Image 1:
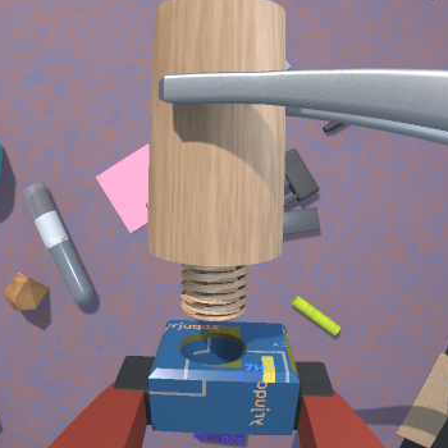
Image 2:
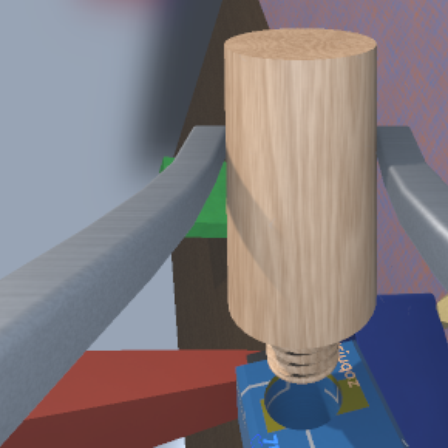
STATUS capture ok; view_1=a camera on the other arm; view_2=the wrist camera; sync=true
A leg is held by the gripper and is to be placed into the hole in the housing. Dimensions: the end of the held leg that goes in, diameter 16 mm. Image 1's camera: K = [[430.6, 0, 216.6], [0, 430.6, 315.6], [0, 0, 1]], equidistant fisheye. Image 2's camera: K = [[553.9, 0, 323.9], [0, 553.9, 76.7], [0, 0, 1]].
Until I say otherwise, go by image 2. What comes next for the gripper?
It's lined up and straight, so guide it straight in.
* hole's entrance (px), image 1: (213, 347)
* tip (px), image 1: (213, 309)
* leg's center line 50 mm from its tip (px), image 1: (218, 93)
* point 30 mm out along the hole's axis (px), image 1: (215, 229)
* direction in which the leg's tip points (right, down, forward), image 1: [-0.02, 0.91, 0.41]
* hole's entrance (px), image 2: (303, 395)
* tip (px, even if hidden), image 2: (303, 356)
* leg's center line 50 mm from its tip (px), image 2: (301, 139)
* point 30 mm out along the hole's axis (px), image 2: (302, 277)
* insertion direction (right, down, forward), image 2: [0.00, 0.96, 0.27]
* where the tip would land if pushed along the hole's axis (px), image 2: (303, 395)
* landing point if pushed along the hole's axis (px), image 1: (213, 347)

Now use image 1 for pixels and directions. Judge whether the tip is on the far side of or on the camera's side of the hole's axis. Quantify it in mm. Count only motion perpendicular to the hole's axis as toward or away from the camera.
0 mm
